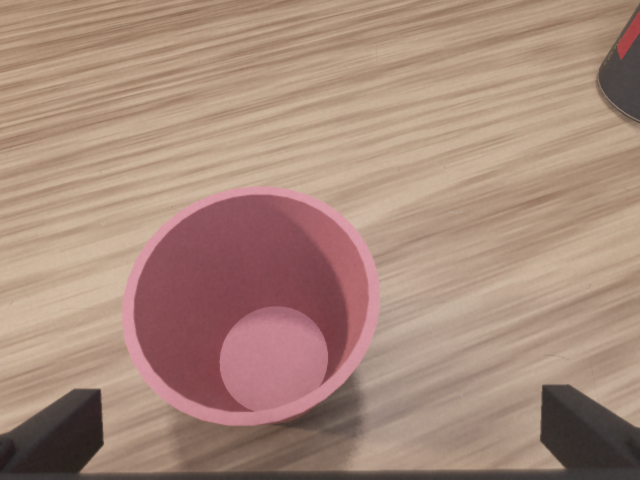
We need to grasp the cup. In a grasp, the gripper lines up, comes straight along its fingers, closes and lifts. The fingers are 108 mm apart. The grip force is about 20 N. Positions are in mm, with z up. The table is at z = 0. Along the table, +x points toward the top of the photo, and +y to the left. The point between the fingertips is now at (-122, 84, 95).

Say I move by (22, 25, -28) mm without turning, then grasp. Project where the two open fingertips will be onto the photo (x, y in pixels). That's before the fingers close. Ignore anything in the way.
(77, 360) and (412, 357)

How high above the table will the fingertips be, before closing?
67 mm

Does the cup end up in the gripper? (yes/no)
yes

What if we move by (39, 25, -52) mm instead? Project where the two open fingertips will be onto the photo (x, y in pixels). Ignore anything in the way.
(117, 332) and (398, 329)

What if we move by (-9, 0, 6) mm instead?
(83, 454) and (560, 450)

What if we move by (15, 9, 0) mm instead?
(82, 357) and (494, 354)

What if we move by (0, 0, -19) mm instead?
(130, 428) and (513, 425)

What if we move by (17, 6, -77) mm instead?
(174, 405) and (439, 403)

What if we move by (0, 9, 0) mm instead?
(64, 417) and (503, 413)

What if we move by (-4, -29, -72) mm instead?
(255, 459) and (542, 457)
